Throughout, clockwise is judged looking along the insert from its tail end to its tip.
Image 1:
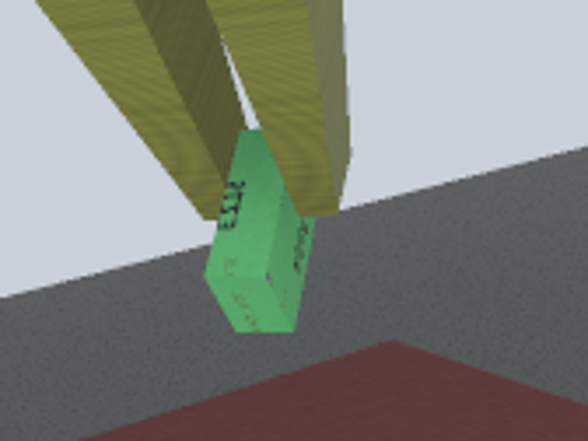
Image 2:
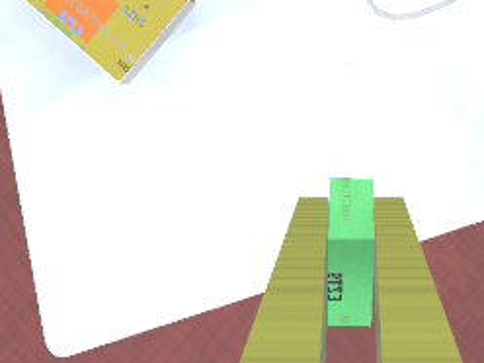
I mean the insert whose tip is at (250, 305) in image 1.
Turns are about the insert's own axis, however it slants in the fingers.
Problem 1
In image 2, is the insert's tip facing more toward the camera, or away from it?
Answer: Away
